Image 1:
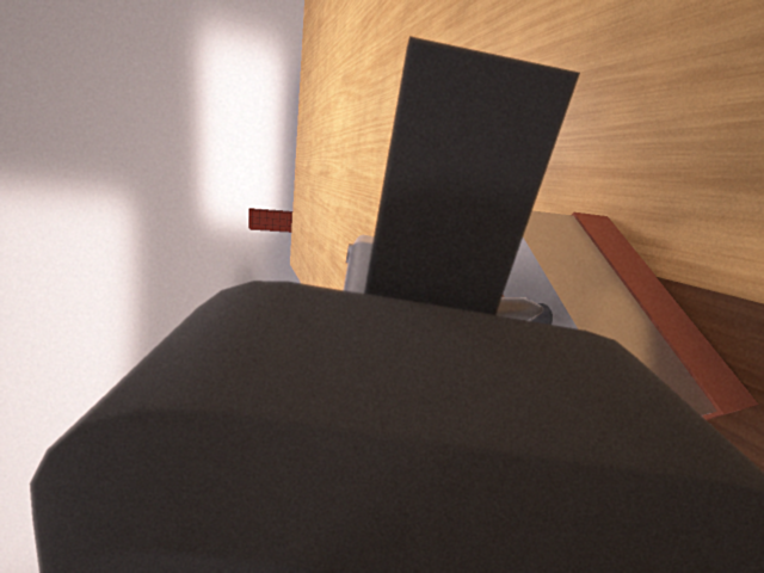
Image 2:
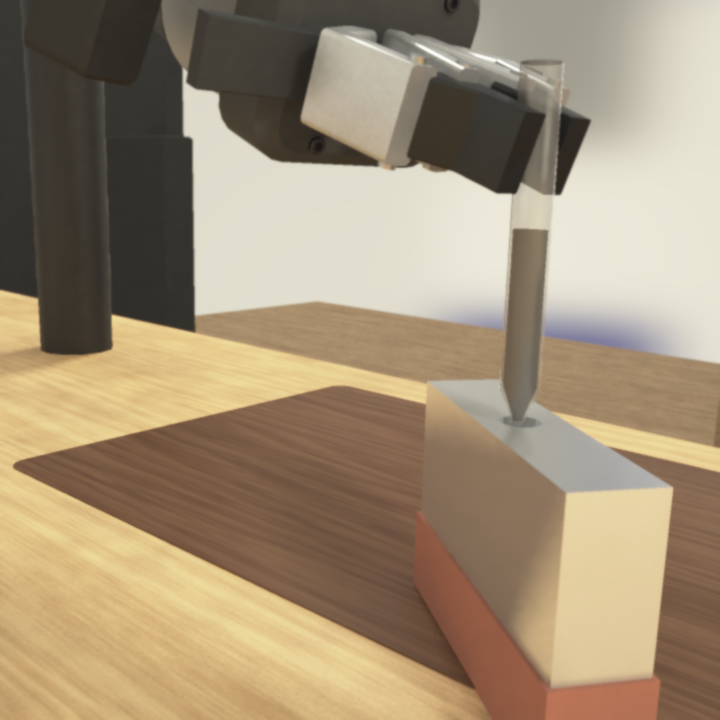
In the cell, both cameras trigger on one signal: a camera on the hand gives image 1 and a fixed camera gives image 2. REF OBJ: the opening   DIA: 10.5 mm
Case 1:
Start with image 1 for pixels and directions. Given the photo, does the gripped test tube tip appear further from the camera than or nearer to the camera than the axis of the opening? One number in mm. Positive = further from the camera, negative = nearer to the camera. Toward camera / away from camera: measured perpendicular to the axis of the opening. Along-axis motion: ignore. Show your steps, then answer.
Image 1: leading end at [541, 309], opening at [541, 316]
Image 2: leading end at [517, 423], opening at [520, 421]
Let g be the gap along the axis, d the offset away from image 1's camera, and s the offset downward in image 1
s ≈ -2.7 mm
In image 1 it looks -0.2 mm out along the axis: 0.68 g + 0.74 d + 0.01 s = -0.2
In image 2 it looks -0.6 mm out along the axis: 0.96 g - 0.03 d + 0.26 s = -0.6
Solving: g = 0.1 mm, d = -0.3 mm
Answer: -0.3

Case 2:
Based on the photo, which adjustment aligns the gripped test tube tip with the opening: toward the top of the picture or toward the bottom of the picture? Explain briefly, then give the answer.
Leading end at [541, 309], opening at [541, 316]
Gap along the axis ≈ 0.1 mm
Pushed straight in, it lands at [541, 309]
Its miss has a component of 7.1 px toward the top of the picture
Scale that way ≈ 2.63 px/mm
Offset = 7.1 / 2.63 = 2.7 mm
Answer: down

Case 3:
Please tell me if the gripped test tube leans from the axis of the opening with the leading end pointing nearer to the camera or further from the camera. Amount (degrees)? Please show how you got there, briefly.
If it were straight, the gripped test tube would be seen about 42° from end-on
It's seen about 42° from end-on
Its rear end leans 42 - 42 = 0°
Answer: 0 degrees

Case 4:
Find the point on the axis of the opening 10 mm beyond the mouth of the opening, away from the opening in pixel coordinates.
[521, 317]

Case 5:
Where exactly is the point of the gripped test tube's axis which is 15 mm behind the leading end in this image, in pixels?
[511, 310]

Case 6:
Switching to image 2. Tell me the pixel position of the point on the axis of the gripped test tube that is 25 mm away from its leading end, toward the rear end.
[524, 324]

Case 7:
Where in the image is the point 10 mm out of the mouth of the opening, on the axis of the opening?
[523, 382]

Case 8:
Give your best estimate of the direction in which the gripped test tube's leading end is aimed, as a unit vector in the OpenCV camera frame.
[-0.03, 0.98, 0.20]

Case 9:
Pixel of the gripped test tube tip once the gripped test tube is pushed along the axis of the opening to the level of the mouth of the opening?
[517, 424]
